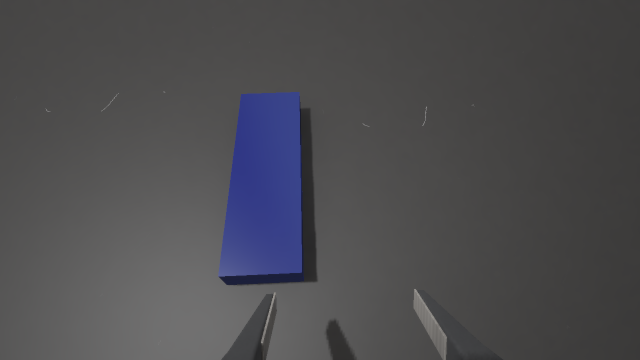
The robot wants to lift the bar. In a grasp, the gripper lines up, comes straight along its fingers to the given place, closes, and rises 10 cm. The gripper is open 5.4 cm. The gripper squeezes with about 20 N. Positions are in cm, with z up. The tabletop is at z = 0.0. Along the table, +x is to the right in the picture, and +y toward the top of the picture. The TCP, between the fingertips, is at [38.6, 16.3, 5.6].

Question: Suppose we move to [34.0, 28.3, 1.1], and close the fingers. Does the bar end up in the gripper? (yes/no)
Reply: yes

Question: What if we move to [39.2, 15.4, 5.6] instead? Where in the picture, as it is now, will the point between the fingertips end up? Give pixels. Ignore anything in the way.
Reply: [361, 323]
